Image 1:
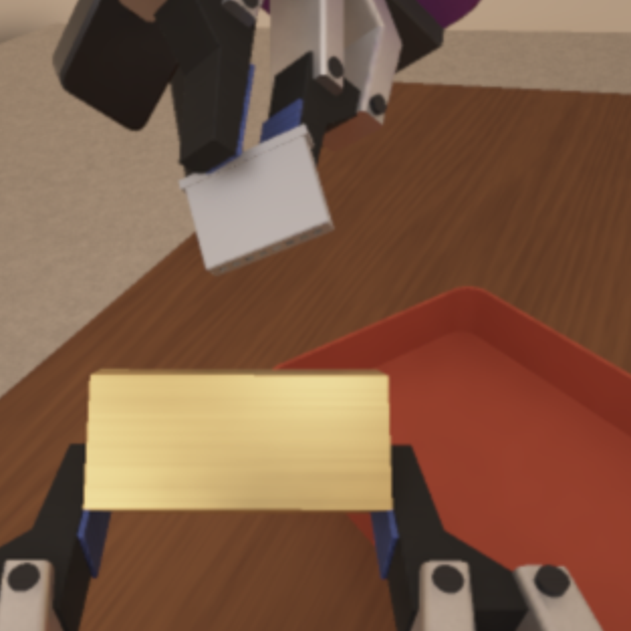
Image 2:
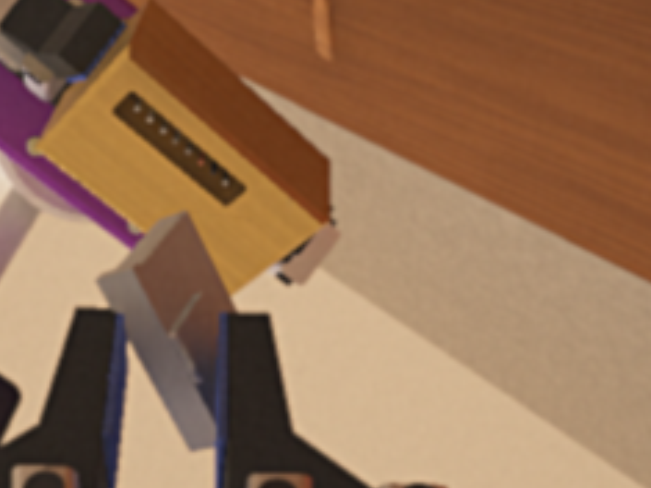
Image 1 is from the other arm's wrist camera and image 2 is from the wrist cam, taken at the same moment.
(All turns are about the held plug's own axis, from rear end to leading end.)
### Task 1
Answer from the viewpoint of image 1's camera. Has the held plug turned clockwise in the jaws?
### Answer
yes
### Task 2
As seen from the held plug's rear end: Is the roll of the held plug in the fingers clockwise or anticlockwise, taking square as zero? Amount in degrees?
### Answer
anticlockwise, 29 deg
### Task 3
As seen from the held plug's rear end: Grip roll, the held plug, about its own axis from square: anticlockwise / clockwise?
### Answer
anticlockwise
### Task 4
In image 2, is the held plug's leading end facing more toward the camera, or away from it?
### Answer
away
